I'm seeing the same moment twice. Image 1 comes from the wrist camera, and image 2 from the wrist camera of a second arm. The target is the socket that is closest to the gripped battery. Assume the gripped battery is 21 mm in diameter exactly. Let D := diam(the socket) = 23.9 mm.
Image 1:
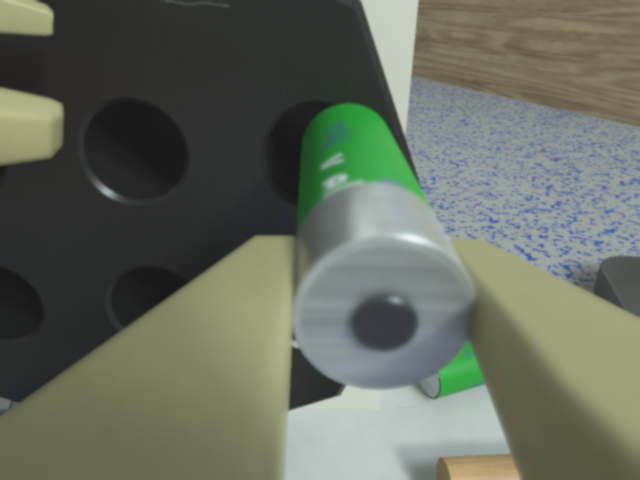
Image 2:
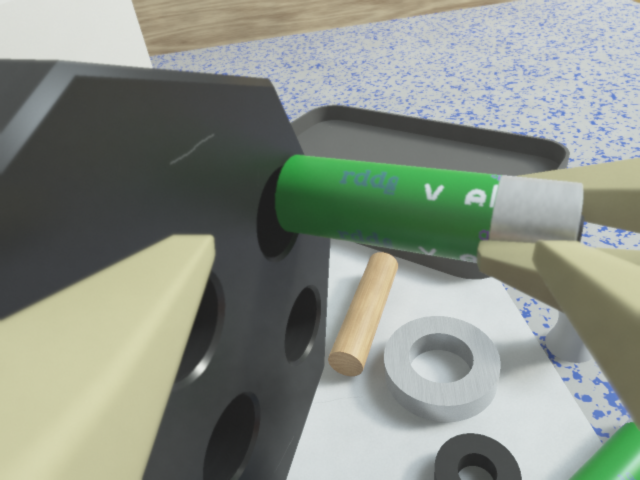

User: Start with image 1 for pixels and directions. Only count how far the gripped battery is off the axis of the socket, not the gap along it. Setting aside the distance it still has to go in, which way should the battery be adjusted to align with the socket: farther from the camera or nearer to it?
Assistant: Farther
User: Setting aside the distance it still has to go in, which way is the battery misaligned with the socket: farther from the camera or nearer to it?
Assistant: Nearer
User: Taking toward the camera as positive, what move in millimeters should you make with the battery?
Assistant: -1 mm
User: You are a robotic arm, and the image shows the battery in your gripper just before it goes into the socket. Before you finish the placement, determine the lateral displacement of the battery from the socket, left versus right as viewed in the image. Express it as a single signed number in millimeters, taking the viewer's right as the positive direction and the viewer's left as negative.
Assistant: +7 mm
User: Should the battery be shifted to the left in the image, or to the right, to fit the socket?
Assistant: It should be shifted to the left.
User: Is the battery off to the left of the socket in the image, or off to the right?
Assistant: It's off to the right.
